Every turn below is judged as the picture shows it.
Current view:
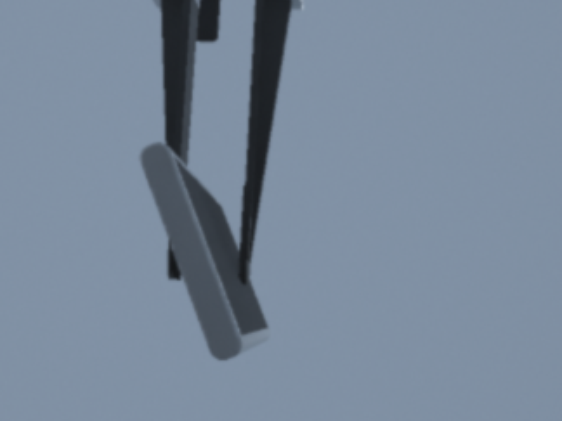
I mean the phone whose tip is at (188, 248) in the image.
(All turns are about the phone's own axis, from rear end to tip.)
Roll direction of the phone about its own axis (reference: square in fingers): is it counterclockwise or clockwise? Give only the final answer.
counterclockwise
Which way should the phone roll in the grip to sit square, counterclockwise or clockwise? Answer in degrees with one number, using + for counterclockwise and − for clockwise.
-24
